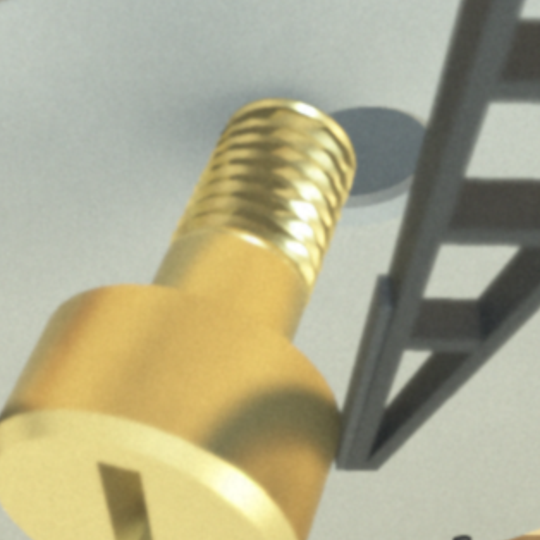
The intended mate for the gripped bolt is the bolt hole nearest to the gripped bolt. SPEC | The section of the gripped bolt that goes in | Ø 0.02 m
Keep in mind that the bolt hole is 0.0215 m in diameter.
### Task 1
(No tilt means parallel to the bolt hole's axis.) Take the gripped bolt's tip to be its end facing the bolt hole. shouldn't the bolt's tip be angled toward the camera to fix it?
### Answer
yes
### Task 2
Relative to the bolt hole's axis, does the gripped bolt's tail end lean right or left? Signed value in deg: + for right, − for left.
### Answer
-18
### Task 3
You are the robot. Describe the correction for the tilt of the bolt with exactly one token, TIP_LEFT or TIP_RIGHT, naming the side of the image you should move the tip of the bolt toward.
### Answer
TIP_LEFT
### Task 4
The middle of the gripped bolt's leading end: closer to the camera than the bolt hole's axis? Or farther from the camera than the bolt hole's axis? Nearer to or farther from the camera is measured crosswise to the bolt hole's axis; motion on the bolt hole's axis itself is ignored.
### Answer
closer
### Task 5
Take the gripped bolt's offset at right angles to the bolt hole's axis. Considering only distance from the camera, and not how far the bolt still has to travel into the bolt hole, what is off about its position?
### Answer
It is too close to the camera
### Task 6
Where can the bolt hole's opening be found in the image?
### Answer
(360, 169)
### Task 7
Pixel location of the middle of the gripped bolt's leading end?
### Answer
(289, 150)
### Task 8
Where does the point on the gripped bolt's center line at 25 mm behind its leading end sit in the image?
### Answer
(235, 279)
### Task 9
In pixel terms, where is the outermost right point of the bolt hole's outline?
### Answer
(435, 162)
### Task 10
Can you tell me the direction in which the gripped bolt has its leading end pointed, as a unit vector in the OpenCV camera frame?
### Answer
[0.34, -0.79, 0.52]
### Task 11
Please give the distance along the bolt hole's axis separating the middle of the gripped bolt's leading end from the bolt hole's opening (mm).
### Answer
3.1
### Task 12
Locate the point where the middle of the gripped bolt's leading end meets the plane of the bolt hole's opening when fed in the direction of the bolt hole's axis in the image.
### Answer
(288, 134)
